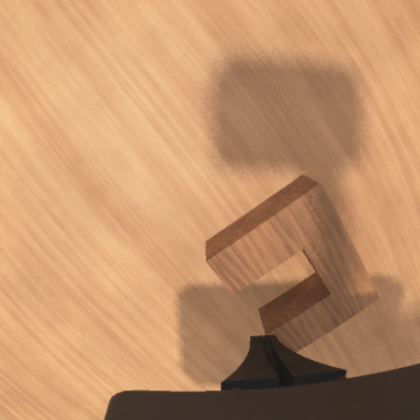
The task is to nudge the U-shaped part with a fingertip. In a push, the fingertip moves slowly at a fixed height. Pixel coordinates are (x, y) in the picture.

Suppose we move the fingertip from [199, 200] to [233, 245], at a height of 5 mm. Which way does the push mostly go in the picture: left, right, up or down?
down

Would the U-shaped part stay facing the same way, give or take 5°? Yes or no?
No
